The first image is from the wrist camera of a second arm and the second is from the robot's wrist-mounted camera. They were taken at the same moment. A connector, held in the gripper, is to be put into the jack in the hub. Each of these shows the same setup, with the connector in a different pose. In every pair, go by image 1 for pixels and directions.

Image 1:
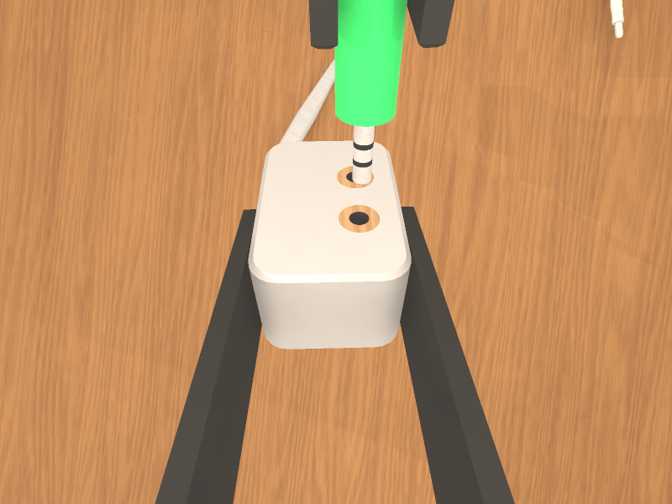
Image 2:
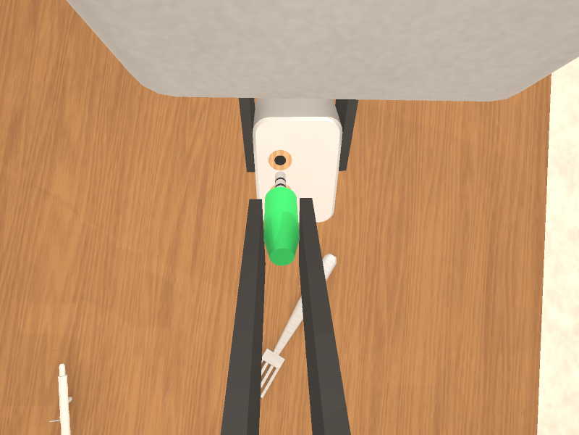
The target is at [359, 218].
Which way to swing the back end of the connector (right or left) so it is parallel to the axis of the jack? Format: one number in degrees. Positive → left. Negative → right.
0.0

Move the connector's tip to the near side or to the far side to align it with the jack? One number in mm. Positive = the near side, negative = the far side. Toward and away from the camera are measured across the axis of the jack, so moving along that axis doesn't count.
-0.1

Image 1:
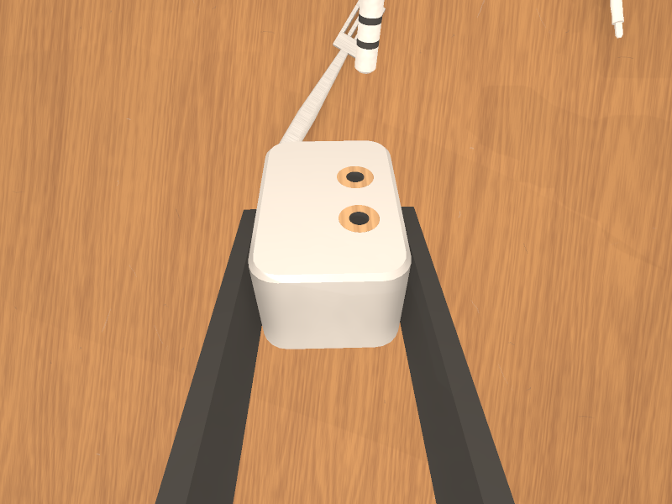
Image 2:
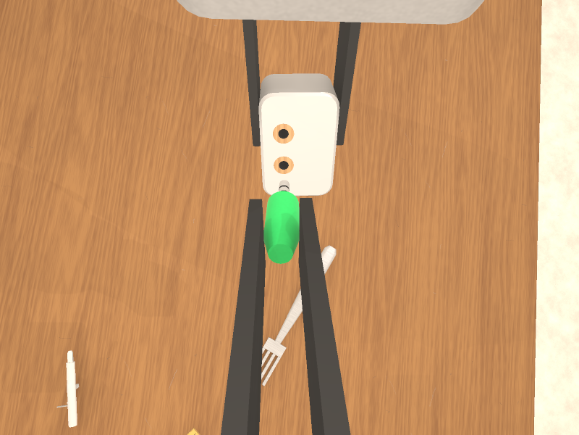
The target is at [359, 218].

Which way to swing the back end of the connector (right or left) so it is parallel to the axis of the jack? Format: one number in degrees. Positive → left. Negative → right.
3.1

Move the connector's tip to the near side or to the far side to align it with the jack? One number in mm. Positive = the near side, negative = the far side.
5.3

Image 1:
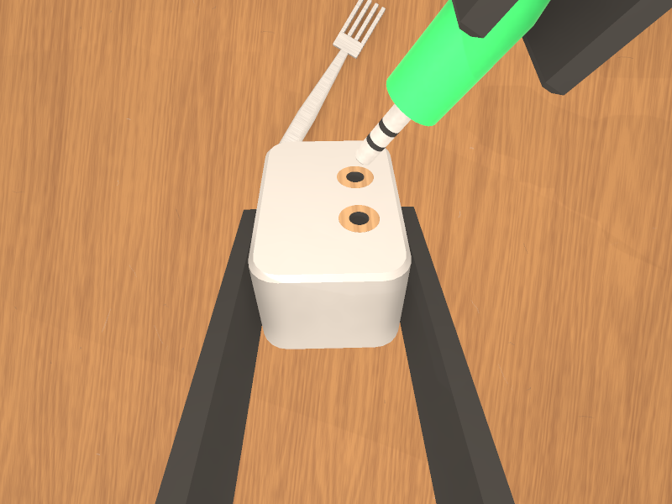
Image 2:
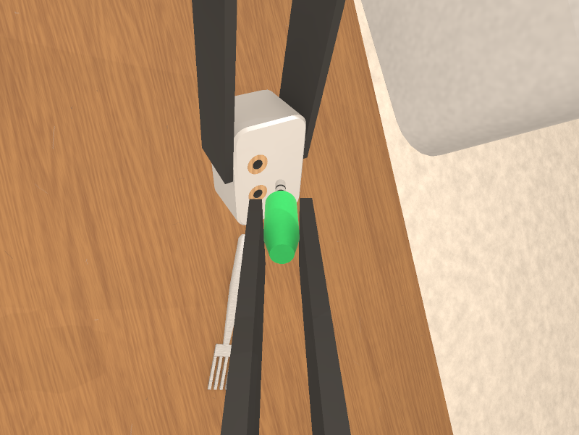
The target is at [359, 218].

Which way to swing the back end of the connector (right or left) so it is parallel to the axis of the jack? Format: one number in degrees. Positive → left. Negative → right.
31.3

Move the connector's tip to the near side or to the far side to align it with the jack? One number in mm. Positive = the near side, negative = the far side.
-2.2

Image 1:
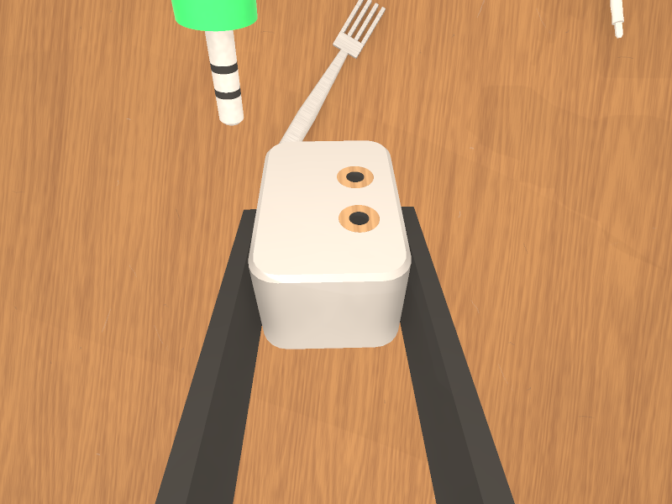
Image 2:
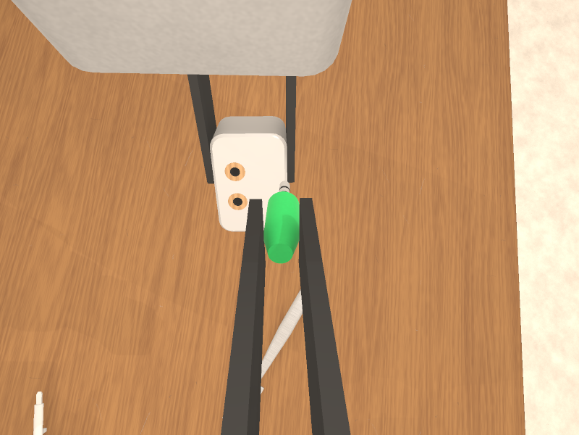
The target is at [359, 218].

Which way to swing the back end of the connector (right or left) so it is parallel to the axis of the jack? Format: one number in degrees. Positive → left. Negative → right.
2.8

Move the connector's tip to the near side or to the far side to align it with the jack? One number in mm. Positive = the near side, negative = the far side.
-5.6
